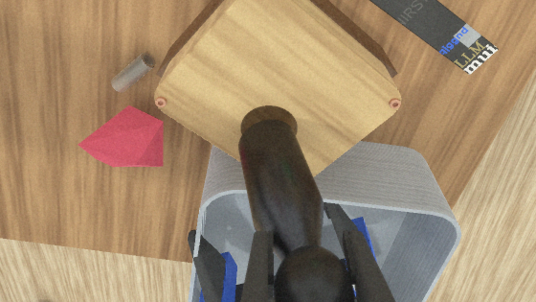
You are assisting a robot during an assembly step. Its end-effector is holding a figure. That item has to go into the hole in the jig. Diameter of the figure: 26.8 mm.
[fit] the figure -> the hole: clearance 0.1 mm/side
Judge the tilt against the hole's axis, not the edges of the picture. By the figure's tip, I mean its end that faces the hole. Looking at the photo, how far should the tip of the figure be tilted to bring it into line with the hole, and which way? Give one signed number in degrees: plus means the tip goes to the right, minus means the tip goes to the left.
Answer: 12.6°

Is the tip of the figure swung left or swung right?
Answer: It's swung left.

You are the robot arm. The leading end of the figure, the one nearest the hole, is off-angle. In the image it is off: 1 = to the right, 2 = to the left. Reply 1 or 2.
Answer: 2

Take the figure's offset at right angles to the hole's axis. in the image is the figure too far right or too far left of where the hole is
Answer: too far left

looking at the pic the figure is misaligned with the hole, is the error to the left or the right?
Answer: to the left

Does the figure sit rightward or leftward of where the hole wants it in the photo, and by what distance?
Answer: Leftward, 1 mm

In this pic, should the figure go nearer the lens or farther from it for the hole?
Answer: Nearer

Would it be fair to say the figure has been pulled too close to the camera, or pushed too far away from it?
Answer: pushed

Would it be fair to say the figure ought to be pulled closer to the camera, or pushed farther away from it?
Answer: pulled
